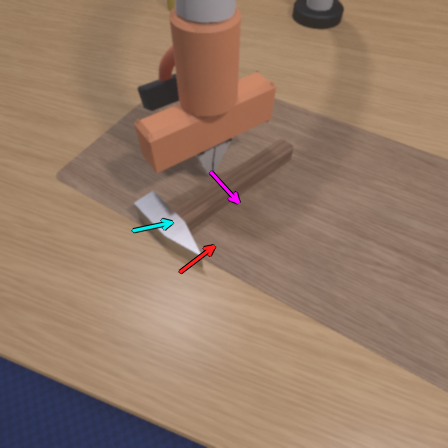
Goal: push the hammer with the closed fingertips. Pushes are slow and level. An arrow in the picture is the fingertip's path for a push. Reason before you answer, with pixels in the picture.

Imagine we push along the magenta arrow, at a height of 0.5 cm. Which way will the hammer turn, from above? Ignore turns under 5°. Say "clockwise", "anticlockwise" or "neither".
Center of mass: (175, 220)
Path: (211, 172) to (237, 201)
Looking along the push, its line passes 7.1 cm left of the center of mass.
Pushing on the left turns it clockwise.
Answer: clockwise
